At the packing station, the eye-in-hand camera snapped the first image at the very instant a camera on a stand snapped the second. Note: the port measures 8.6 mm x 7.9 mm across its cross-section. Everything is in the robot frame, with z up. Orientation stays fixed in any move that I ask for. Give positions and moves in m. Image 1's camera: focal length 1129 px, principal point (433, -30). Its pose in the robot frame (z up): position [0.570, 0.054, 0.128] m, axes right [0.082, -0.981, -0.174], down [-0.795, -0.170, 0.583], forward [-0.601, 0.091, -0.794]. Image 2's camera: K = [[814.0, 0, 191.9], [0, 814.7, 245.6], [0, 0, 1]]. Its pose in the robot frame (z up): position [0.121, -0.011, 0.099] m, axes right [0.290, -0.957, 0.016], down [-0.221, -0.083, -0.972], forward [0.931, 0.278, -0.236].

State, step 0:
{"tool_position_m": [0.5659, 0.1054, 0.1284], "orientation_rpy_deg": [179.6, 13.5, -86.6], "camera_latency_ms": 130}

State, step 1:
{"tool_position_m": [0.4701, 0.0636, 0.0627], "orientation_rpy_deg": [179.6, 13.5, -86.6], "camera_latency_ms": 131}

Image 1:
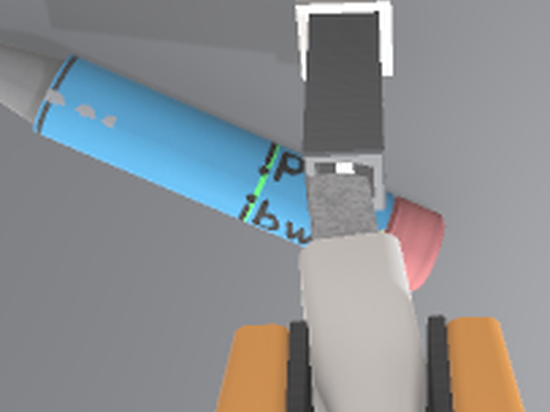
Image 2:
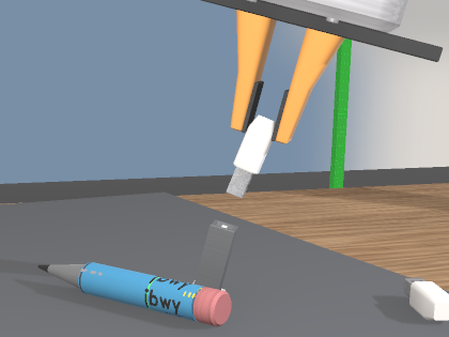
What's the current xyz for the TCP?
[0.4701, 0.0636, 0.0627]
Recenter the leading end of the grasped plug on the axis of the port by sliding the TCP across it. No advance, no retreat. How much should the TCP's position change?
[-0.0104, -0.0012, -0.0001]
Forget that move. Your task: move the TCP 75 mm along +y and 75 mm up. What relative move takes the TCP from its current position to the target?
[0.0000, 0.0750, 0.0750]
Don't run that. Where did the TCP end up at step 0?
[0.5659, 0.1054, 0.1284]
